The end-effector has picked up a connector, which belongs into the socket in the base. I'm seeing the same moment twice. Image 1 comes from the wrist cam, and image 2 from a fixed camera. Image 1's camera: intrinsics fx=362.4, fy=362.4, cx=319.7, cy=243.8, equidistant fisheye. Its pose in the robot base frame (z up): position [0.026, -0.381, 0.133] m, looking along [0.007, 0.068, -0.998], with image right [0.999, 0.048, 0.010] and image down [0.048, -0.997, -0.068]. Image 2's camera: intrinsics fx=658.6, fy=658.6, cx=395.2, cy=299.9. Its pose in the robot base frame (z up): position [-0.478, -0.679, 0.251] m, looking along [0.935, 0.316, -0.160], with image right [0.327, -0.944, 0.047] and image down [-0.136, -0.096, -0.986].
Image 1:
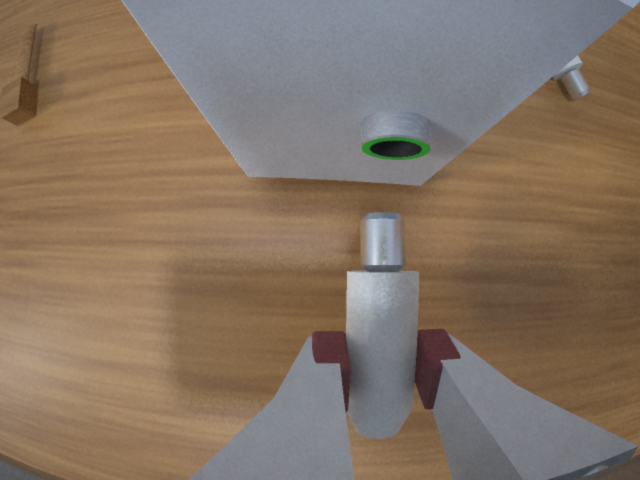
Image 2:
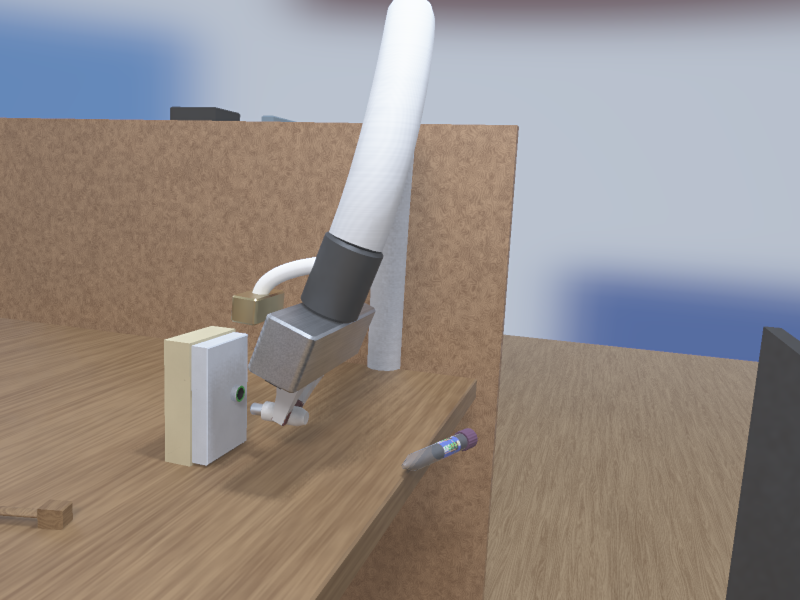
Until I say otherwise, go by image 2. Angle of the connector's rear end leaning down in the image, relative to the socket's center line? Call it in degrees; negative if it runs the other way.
0.8
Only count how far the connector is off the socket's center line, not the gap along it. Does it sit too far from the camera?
Yes.
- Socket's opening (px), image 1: (395, 149)
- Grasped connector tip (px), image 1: (383, 214)
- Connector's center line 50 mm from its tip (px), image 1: (378, 409)
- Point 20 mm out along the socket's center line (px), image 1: (394, 239)
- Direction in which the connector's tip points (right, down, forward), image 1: [0.01, -1.00, 0.04]
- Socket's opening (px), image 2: (240, 393)
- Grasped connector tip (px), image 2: (251, 408)
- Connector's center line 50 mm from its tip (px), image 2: (300, 417)
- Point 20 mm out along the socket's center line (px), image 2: (259, 396)
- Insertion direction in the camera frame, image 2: [-0.94, -0.10, 0.32]
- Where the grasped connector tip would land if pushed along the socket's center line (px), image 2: (240, 406)
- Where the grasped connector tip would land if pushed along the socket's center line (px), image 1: (384, 164)
